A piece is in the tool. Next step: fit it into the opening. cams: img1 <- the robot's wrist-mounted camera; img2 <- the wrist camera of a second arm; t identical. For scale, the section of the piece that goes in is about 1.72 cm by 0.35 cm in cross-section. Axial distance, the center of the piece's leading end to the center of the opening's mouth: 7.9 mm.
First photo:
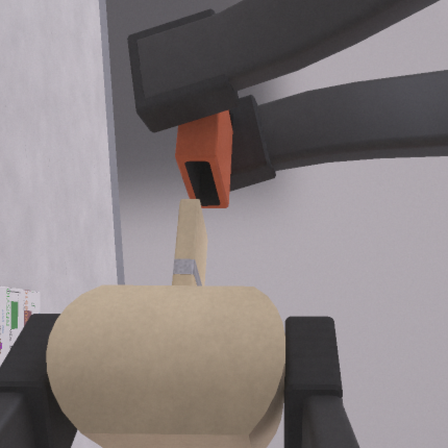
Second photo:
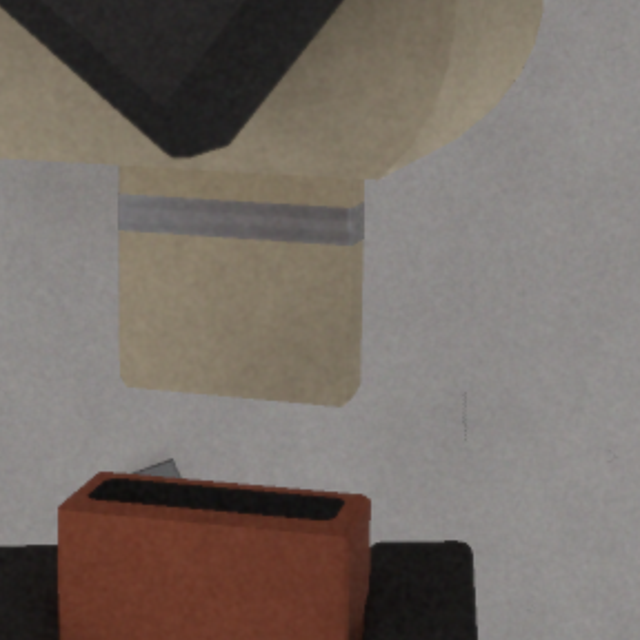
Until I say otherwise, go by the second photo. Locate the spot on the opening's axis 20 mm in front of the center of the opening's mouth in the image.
(217, 225)
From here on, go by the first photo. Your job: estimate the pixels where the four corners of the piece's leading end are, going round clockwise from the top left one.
(180, 198), (199, 199), (207, 236), (190, 236)
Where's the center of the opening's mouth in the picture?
(203, 184)
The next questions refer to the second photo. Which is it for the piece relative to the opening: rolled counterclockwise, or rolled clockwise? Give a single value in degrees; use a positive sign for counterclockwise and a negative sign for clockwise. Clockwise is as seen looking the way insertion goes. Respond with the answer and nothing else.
-2.7
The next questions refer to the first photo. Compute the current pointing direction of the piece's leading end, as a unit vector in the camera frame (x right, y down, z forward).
[0.01, -0.85, 0.52]
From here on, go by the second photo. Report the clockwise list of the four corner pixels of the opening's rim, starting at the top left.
(82, 498), (108, 477), (348, 498), (332, 522)
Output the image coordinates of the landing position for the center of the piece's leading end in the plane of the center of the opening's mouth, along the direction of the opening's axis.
(238, 496)
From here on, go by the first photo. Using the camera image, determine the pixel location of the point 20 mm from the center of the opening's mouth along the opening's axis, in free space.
(196, 284)
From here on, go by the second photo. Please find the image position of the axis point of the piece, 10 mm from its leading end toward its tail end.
(240, 253)
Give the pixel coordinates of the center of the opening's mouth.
(216, 498)
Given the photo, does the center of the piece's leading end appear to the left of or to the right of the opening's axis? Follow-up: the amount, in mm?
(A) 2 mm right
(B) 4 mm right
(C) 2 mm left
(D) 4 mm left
A
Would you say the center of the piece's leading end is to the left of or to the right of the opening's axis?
Right
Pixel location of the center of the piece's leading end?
(239, 390)
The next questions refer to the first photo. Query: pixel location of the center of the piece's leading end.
(194, 218)
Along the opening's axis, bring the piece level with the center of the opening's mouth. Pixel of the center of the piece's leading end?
(197, 181)
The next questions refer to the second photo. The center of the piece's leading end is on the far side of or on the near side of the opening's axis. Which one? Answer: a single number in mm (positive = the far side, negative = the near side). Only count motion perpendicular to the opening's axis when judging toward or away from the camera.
0
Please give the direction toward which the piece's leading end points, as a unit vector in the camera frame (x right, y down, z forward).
[-0.02, 0.99, 0.14]
